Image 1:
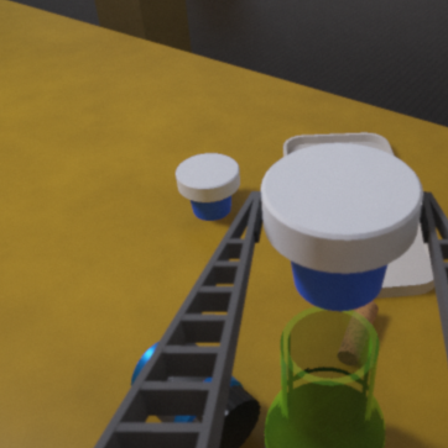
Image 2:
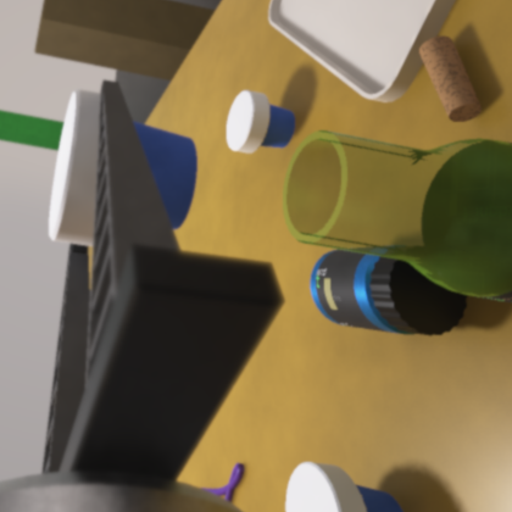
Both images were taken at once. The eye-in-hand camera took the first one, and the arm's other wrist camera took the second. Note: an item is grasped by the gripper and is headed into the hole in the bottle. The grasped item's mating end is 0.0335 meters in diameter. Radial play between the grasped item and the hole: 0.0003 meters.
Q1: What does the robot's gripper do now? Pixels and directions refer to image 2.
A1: Shift the item 0.7 cm up in the image and 1.2 cm away from the camera. Then push it straight in.
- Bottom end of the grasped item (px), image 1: [338, 277]
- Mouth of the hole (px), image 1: [329, 342]
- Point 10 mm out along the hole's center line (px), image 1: [330, 325]
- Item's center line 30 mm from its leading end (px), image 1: [341, 206]
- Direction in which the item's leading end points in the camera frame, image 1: [-0.02, 0.80, 0.60]
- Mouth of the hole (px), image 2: [311, 186]
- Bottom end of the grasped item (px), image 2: [180, 183]
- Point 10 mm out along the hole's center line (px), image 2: [285, 181]
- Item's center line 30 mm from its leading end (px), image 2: [87, 167]
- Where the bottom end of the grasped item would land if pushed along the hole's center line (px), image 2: [327, 209]
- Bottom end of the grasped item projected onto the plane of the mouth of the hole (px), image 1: [333, 370]
